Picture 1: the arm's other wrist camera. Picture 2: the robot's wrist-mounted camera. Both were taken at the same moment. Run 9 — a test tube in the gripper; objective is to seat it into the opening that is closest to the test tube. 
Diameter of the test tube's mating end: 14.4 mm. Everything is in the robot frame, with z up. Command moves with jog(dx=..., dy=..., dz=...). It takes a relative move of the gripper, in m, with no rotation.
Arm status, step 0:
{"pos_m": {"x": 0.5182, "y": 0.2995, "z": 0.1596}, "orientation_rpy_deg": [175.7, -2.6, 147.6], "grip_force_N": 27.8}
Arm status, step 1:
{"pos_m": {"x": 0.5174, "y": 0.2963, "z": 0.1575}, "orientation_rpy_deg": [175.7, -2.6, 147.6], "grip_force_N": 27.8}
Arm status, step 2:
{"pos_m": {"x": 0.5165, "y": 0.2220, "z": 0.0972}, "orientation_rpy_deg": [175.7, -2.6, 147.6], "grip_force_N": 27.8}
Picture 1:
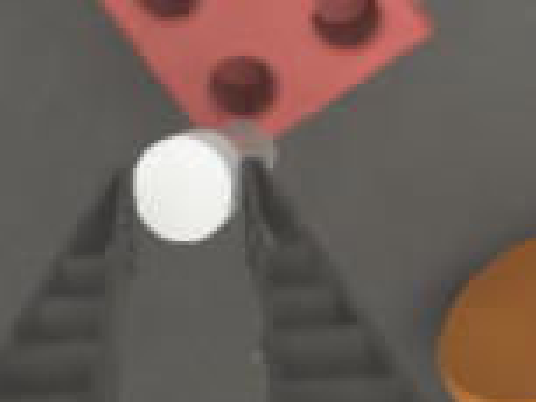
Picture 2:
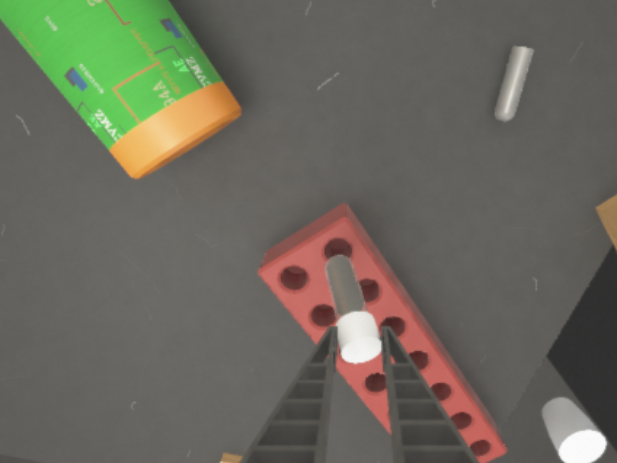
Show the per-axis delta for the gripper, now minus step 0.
{"x": -0.0017, "y": -0.0775, "z": -0.0624}
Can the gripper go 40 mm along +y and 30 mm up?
jog(dx=0.0000, dy=0.0400, dz=0.0300)
